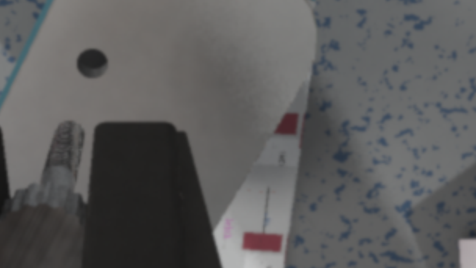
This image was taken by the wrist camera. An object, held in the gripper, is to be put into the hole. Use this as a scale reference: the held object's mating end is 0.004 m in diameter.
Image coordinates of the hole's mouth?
(92, 63)

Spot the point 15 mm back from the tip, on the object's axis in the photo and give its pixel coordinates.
(55, 192)

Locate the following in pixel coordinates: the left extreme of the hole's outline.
(76, 60)

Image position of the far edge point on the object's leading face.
(67, 147)

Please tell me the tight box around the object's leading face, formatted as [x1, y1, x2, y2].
[54, 119, 85, 148]

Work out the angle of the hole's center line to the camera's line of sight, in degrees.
19 degrees

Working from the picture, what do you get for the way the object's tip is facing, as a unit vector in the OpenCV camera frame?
[0.00, -0.23, 0.97]

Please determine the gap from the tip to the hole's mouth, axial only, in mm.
30.6 mm

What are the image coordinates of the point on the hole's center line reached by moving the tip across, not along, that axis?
(77, 140)

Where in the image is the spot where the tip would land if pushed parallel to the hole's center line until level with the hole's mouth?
(86, 58)

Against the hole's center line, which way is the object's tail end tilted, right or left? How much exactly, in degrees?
left, 1 degree

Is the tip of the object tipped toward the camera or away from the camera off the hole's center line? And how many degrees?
0 degrees

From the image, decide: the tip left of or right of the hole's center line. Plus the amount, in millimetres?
left, 1.2 mm

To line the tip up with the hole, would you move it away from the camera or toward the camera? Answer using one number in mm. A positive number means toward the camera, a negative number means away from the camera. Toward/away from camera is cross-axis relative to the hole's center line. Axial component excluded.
-0.7

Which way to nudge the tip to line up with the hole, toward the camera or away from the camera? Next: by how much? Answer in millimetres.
away, 0.7 mm
